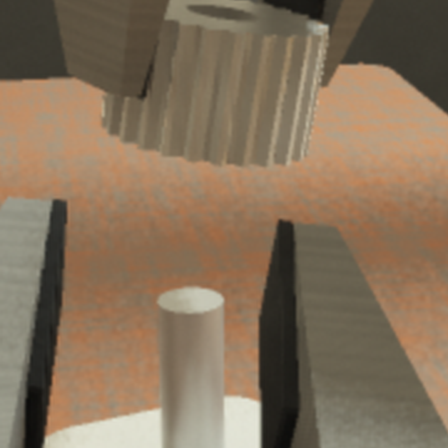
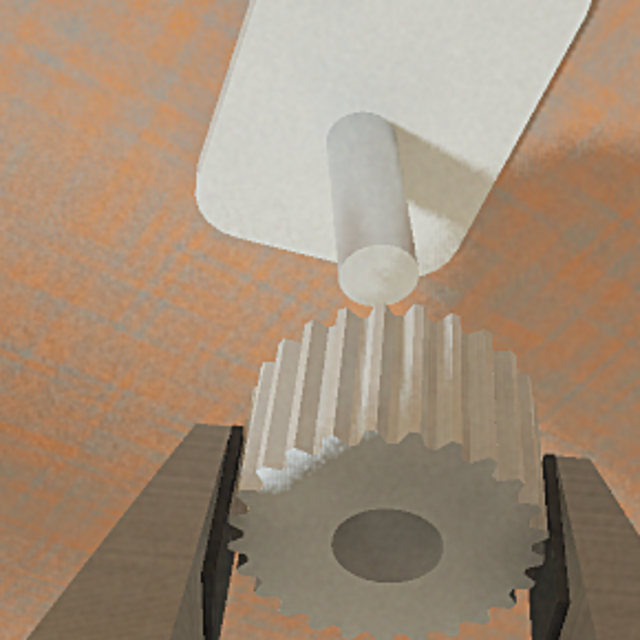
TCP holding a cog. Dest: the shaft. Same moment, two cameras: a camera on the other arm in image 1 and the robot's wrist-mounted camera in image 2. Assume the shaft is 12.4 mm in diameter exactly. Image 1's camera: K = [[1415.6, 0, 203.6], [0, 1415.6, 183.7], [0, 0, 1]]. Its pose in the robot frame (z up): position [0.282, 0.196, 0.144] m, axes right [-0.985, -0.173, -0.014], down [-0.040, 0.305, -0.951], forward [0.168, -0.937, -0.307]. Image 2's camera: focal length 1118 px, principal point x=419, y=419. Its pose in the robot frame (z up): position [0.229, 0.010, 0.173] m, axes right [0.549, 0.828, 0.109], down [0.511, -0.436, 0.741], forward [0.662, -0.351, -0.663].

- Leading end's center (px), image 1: x=204, y=136
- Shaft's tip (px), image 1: x=190, y=300
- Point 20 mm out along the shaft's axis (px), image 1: x=188, y=199
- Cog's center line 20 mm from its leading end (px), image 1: x=220, y=26
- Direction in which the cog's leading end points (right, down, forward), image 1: [-0.15, 0.95, 0.28]
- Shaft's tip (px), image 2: x=379, y=276
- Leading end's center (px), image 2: x=394, y=417
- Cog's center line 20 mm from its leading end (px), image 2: x=388, y=530
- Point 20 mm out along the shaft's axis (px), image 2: x=391, y=368
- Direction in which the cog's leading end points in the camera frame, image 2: [0.02, -0.68, 0.74]
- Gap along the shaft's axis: 33 mm
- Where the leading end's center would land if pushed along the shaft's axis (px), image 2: x=374, y=258
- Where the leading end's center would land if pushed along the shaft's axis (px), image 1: x=206, y=303
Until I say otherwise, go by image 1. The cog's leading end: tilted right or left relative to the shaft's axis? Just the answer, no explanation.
Left
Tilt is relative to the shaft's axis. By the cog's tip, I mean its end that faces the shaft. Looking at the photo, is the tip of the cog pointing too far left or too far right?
It's pointing too far left.
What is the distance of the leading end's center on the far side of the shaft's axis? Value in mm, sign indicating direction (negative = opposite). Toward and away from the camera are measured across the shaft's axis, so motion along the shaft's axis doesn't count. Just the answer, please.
-2
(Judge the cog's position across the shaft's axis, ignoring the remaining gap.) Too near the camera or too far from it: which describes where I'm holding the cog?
Too near the camera.
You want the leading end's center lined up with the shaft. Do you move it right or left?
Left
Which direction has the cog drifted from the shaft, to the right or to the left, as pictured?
It has drifted to the right.
